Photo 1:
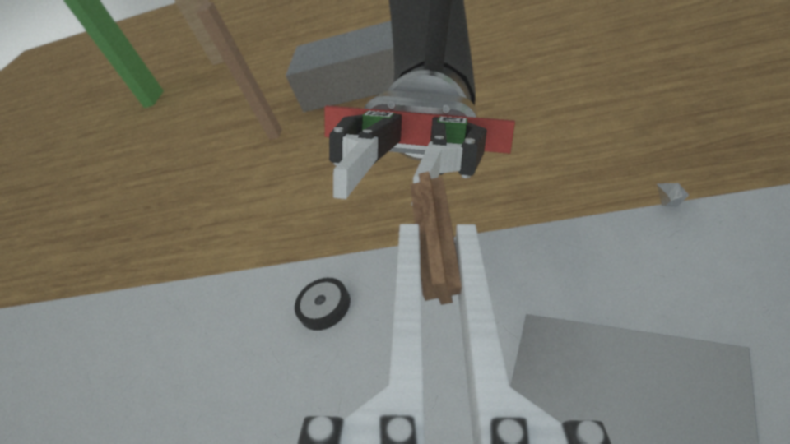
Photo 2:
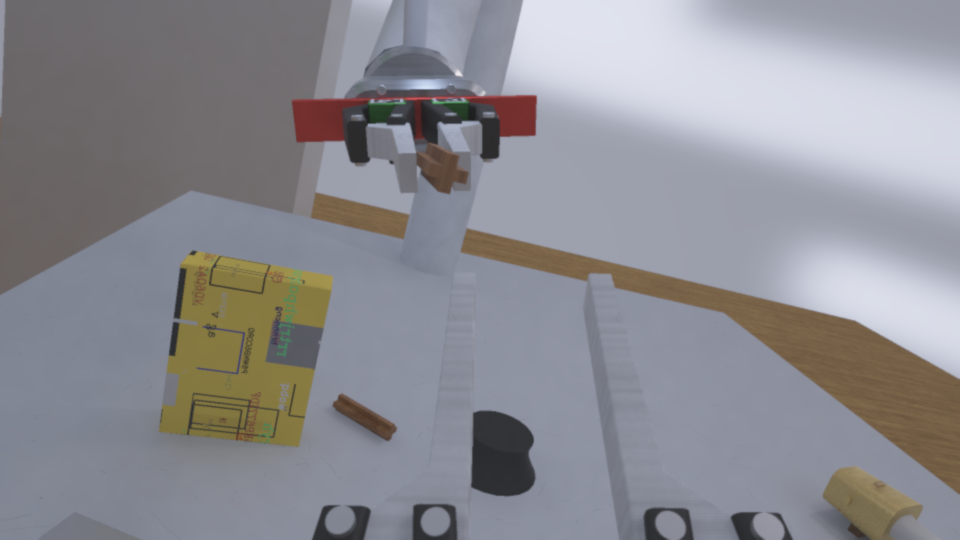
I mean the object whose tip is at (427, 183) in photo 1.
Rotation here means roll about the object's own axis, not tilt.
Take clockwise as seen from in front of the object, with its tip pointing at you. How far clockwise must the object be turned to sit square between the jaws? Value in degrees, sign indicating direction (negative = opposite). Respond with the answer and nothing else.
-15.7

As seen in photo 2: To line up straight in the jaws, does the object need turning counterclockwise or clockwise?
counterclockwise

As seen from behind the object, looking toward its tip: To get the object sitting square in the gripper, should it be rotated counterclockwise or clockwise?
clockwise
